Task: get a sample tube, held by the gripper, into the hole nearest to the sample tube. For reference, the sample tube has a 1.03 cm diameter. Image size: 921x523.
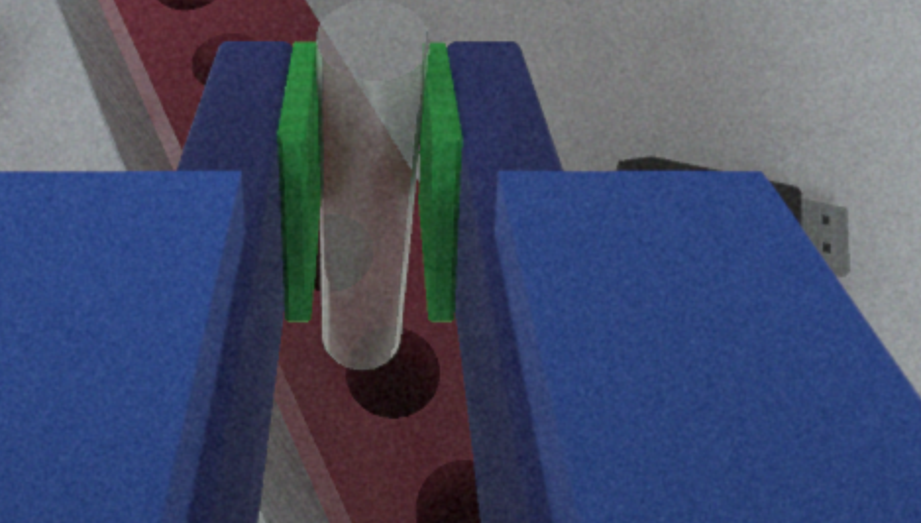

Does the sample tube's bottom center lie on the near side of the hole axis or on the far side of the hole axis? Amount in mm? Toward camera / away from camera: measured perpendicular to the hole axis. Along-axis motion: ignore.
Far side, 2 mm

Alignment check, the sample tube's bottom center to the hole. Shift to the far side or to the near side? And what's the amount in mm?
Near side, 2 mm

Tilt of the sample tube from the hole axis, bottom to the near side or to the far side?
Near side

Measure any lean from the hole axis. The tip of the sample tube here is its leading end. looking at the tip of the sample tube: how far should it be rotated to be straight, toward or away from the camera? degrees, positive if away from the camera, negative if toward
+3°

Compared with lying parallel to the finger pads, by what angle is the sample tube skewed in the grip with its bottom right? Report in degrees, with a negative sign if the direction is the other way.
-1

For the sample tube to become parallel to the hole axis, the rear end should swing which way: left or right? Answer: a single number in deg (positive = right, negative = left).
-1

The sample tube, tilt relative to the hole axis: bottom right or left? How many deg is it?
Left, 1°

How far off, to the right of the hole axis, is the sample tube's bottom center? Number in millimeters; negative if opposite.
-4

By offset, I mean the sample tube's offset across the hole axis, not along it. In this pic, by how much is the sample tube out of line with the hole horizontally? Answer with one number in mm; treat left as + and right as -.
+4 mm

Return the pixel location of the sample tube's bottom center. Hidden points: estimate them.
(361, 336)

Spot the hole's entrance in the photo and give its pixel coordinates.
(392, 371)

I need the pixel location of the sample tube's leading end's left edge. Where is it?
(326, 335)

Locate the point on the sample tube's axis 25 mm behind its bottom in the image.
(365, 230)

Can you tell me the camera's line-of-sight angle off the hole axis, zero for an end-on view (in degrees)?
23°

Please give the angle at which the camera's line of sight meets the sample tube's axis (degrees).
28°

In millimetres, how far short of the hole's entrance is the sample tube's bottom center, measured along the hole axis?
6 mm

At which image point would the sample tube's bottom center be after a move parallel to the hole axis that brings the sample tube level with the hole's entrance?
(361, 355)
